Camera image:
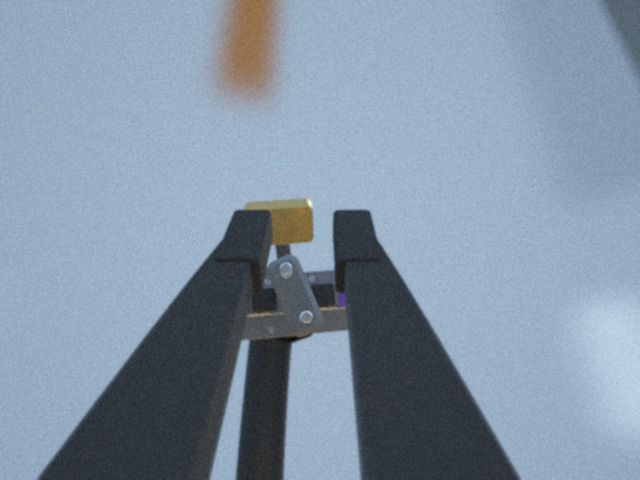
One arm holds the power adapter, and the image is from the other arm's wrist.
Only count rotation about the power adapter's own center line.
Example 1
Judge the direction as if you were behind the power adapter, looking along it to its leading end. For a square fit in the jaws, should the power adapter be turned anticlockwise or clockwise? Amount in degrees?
anticlockwise, 19°

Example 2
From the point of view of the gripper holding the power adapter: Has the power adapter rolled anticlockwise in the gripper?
no

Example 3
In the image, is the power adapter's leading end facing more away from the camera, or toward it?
toward

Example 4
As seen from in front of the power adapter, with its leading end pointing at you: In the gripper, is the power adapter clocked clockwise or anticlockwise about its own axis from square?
anticlockwise
